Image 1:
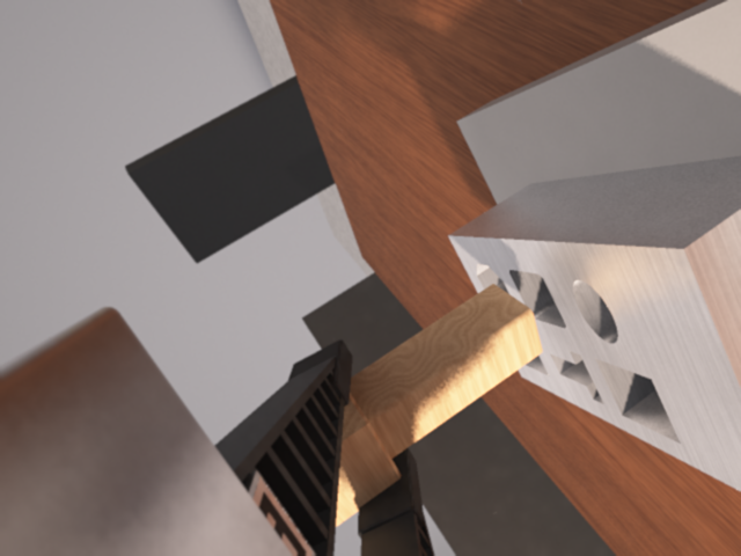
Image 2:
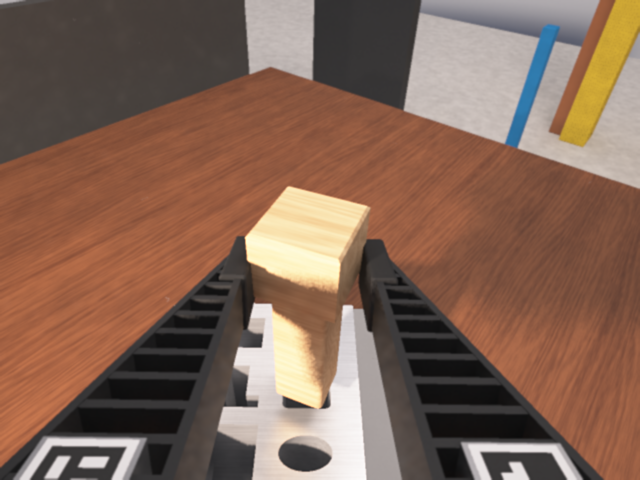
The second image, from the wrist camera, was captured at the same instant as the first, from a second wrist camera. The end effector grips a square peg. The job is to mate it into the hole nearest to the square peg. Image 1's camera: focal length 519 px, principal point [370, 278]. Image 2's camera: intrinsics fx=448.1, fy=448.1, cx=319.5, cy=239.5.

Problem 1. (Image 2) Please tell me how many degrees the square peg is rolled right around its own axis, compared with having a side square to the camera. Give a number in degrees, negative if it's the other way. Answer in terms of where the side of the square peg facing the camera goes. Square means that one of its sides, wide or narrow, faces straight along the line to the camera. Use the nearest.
-22
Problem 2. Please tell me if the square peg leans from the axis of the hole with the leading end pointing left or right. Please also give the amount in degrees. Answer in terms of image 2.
0°
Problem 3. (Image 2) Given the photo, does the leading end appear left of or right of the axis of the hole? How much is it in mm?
0.0 mm
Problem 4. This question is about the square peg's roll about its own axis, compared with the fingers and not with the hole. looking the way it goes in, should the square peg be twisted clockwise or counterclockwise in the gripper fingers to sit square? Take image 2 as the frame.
counterclockwise
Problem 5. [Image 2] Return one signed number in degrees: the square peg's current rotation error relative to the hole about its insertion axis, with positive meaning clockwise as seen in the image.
22
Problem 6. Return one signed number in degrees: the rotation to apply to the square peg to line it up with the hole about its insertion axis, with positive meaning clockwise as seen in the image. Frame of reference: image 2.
-22
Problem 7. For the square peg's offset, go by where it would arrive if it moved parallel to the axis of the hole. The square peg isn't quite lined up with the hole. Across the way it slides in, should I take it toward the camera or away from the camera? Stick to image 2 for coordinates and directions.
away
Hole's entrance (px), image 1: [536, 297]
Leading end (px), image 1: [516, 317]
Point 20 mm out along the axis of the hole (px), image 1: [491, 328]
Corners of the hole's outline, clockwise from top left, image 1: [507, 269], [541, 274], [568, 329], [531, 318]
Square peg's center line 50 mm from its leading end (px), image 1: [397, 399]
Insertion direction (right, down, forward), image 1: [0.83, -0.52, 0.17]
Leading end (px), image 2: [307, 380]
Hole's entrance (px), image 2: [307, 386]
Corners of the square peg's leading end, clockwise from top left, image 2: [294, 353], [338, 369], [320, 409], [274, 391]
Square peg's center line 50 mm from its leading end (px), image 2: [309, 304]
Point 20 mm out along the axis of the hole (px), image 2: [307, 361]
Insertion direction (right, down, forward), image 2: [-0.03, 0.77, 0.64]
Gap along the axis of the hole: 11.7 mm
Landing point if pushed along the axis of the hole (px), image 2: [306, 394]
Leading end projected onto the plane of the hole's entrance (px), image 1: [543, 299]
